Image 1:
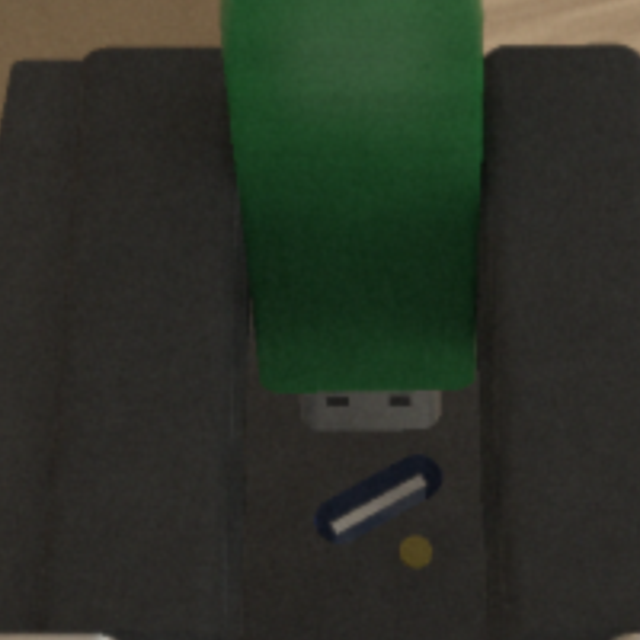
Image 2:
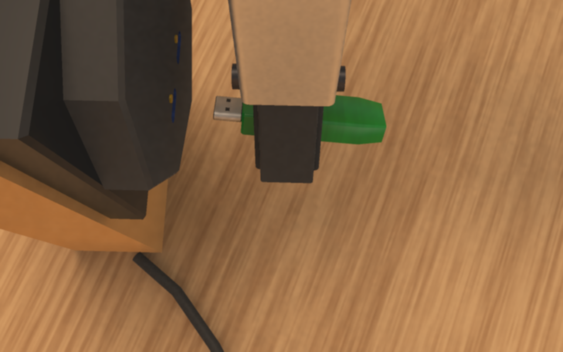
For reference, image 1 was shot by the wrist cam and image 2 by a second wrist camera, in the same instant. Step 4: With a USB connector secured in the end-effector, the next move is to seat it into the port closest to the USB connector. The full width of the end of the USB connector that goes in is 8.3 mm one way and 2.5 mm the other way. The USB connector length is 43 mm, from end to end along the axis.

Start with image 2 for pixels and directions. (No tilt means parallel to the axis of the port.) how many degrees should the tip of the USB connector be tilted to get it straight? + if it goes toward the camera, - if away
-5°

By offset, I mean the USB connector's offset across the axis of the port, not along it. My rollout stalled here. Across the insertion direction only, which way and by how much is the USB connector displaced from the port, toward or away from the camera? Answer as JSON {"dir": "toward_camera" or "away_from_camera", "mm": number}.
{"dir": "away_from_camera", "mm": 0.9}

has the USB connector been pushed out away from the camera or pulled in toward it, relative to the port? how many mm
pushed out away from the camera, 0.9 mm

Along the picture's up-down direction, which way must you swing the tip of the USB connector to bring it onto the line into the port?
Downward

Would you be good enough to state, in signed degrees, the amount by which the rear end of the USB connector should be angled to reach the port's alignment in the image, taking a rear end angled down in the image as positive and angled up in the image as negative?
-4°

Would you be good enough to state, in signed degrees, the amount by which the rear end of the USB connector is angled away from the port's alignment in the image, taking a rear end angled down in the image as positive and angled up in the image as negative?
+4°
